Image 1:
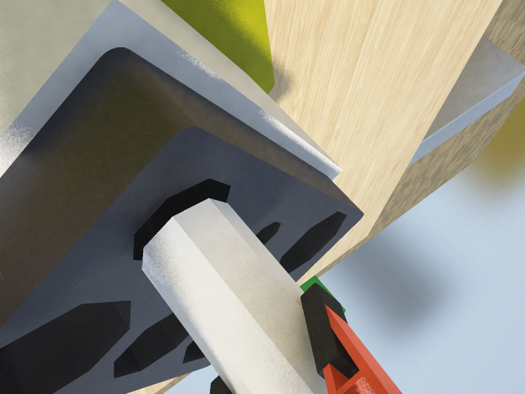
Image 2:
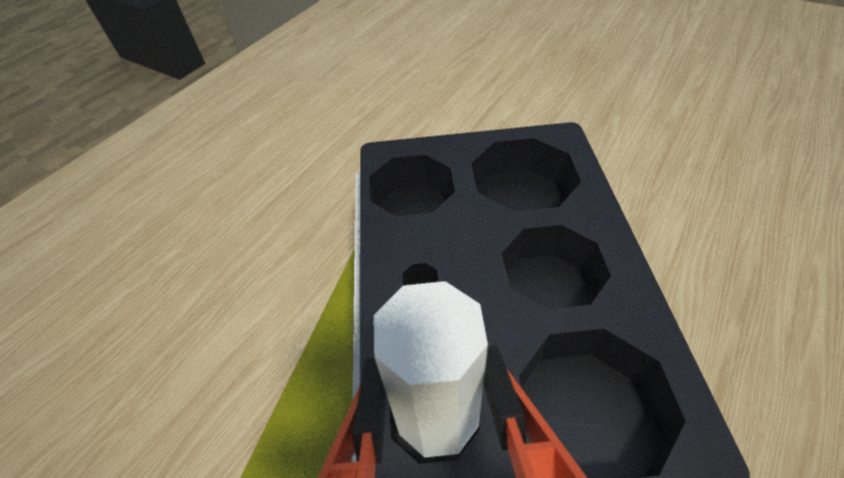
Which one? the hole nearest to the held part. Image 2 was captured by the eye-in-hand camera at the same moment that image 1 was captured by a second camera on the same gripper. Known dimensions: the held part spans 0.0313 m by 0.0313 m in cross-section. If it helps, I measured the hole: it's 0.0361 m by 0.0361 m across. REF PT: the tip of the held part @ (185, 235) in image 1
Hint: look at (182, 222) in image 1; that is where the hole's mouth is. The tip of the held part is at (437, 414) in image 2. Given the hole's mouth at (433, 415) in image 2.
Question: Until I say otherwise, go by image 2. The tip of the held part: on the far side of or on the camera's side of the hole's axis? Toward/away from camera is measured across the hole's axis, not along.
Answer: camera's side
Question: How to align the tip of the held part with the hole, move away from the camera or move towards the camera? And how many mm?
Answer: 1.4 mm away
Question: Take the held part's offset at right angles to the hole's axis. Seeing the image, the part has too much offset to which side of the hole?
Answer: The right
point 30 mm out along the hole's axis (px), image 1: (239, 293)
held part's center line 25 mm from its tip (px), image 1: (233, 295)
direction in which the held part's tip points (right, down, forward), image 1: [-0.62, -0.70, 0.36]
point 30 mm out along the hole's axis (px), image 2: (430, 387)
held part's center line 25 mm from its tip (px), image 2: (435, 390)
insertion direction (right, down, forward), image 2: [0.06, 0.63, 0.77]
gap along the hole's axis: 4.6 mm
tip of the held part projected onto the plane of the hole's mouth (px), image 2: (437, 418)
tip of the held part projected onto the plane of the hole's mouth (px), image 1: (177, 225)
